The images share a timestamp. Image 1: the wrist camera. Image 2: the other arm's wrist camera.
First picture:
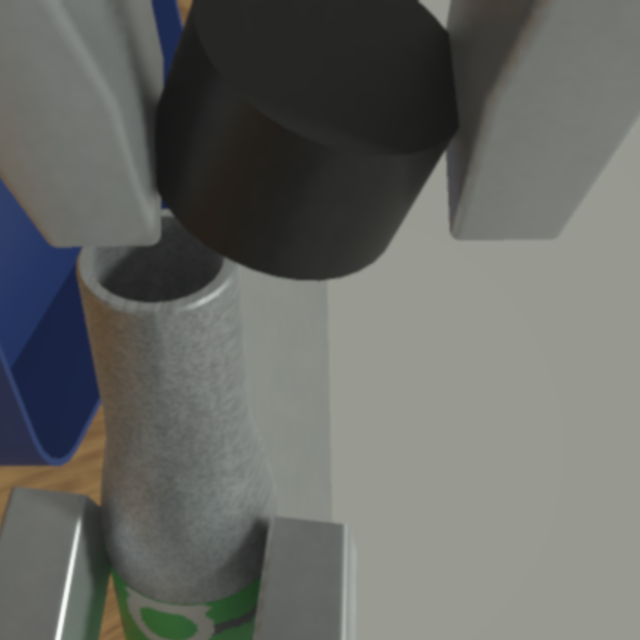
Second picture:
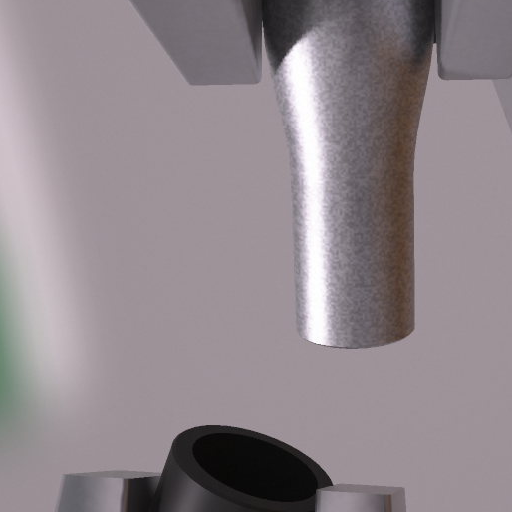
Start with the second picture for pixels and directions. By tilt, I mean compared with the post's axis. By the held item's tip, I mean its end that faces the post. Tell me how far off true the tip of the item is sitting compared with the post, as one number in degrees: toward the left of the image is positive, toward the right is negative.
-21°

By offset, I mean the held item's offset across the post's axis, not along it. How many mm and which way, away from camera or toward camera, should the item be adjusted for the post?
5.2 mm away from the camera.

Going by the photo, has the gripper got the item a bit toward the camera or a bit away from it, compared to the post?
A bit toward the camera, 5.2 mm.

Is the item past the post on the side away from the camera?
No

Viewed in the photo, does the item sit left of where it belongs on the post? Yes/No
Yes

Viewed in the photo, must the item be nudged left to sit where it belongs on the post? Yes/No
No

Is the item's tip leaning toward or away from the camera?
It's leaning away from the camera.
